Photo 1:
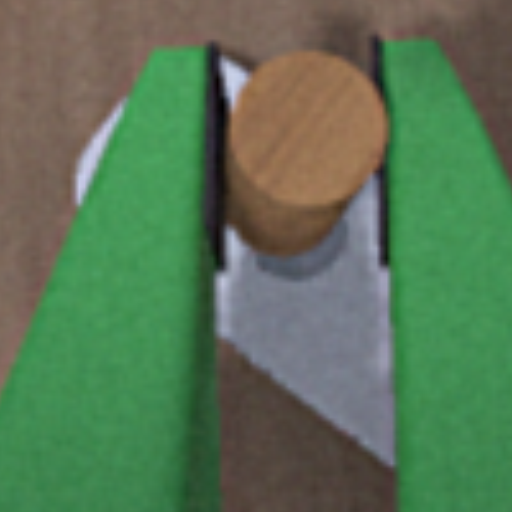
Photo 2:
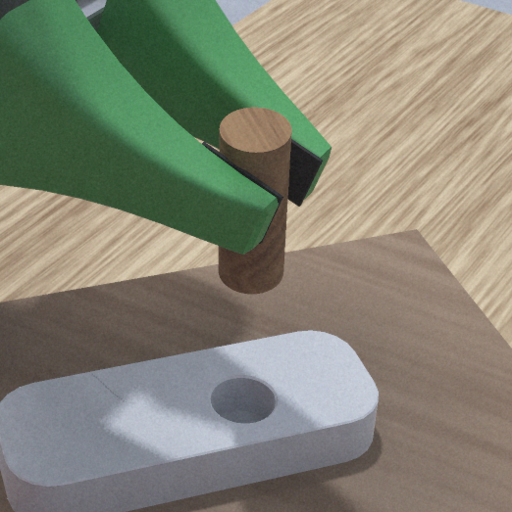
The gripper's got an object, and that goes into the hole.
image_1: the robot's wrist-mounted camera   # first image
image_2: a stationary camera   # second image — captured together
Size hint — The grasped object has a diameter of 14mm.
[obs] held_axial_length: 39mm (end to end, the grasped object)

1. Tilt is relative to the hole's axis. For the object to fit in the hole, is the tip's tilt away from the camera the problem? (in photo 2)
Yes
